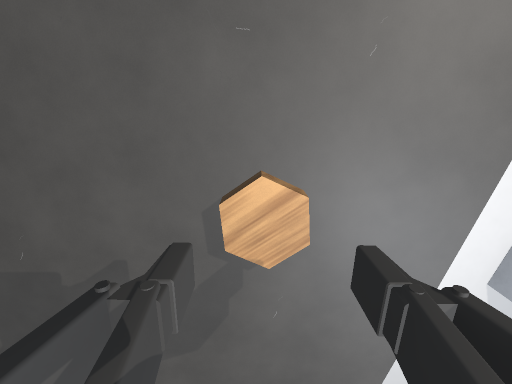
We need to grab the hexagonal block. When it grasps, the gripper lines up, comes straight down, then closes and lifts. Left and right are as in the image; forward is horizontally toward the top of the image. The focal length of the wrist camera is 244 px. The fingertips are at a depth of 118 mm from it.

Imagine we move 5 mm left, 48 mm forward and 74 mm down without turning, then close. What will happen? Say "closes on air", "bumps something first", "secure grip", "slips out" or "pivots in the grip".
closes on air

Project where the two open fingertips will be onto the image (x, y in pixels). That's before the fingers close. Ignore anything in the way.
[207, 147] and [314, 149]

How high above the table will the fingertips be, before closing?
7 mm
